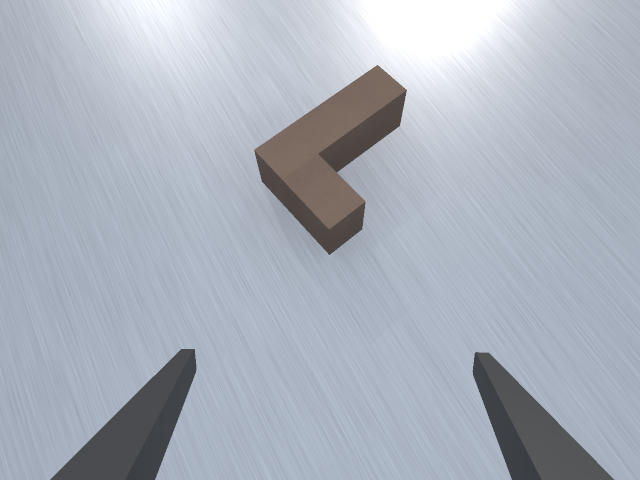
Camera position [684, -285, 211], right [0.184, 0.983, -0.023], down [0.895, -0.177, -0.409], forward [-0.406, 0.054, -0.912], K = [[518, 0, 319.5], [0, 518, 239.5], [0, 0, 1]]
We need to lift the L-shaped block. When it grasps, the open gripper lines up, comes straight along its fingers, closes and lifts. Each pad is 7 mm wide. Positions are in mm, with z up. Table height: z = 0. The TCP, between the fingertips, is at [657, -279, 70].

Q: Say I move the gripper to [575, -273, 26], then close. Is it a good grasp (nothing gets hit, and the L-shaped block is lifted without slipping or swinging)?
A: No
